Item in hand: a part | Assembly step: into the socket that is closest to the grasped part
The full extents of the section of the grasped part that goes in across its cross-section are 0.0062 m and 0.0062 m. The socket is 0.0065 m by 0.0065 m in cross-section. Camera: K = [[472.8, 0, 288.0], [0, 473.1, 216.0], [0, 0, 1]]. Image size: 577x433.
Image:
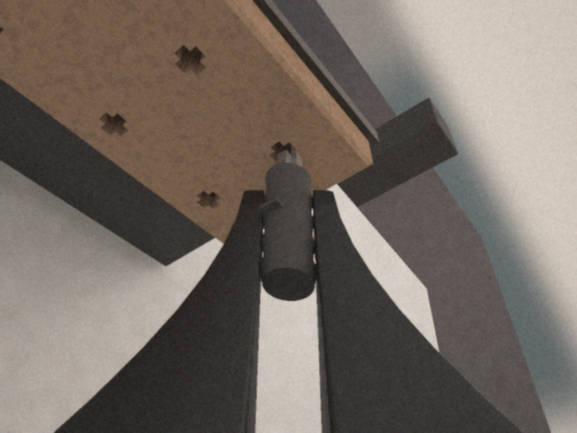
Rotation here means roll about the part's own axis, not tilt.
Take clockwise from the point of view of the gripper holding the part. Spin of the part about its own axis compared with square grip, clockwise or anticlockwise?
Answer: Anticlockwise
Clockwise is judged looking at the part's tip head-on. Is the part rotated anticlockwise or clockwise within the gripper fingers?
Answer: Clockwise
